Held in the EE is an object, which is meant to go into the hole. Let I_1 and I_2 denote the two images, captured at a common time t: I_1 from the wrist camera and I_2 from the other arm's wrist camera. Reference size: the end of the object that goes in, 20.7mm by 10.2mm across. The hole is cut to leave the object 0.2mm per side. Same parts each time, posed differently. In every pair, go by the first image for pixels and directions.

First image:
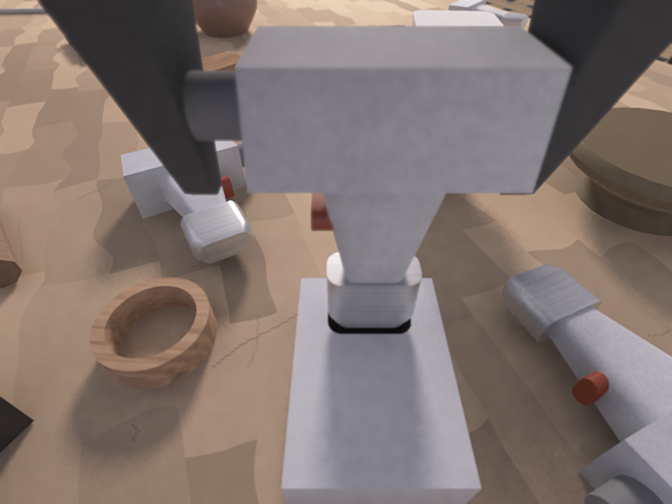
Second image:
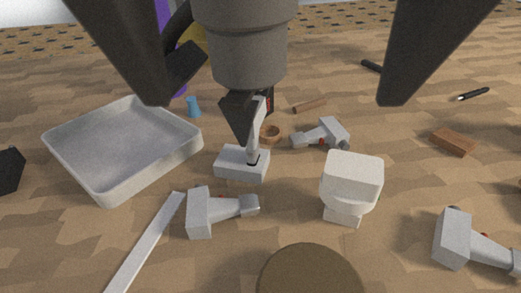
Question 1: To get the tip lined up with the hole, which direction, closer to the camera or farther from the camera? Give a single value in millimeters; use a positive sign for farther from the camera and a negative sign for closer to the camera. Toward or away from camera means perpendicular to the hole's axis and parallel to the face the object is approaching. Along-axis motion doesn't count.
0
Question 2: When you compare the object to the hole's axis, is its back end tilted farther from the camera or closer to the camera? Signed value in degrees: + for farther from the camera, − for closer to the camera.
0
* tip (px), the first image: (369, 313)
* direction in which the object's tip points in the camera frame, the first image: [0.00, 0.71, 0.70]

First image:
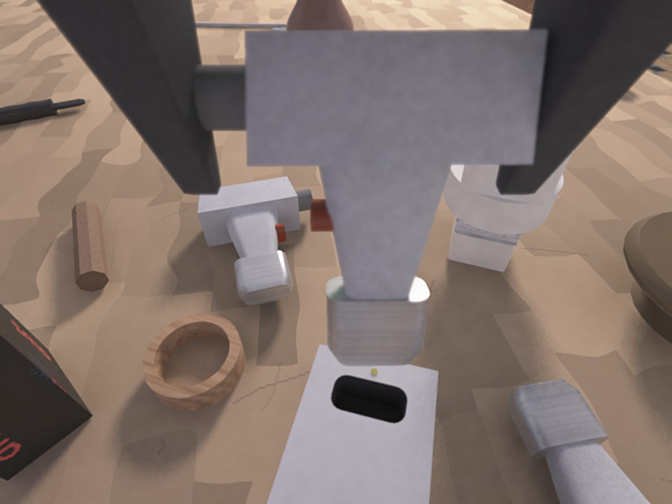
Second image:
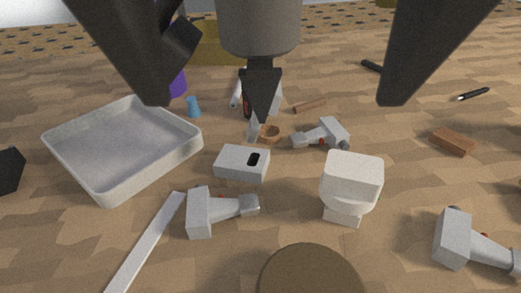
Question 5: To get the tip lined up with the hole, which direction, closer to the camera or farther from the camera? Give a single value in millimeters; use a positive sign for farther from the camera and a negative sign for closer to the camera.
2
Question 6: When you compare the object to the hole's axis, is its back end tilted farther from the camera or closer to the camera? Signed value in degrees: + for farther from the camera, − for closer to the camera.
19
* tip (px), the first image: (374, 352)
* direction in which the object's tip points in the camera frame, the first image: [0.01, 0.91, 0.42]
